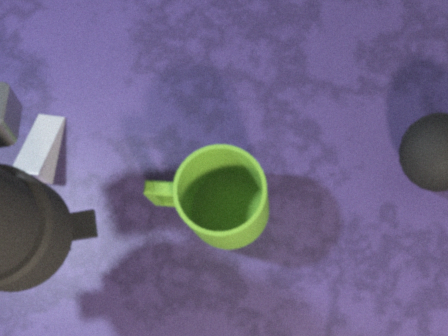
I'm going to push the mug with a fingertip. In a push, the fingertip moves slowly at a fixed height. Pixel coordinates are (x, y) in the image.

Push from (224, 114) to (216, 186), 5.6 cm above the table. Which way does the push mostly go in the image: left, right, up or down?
down

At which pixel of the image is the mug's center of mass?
(218, 201)

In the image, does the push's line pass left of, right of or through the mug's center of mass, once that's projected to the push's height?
Through it

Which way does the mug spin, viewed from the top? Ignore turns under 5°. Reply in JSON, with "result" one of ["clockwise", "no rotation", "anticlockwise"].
{"result": "no rotation"}
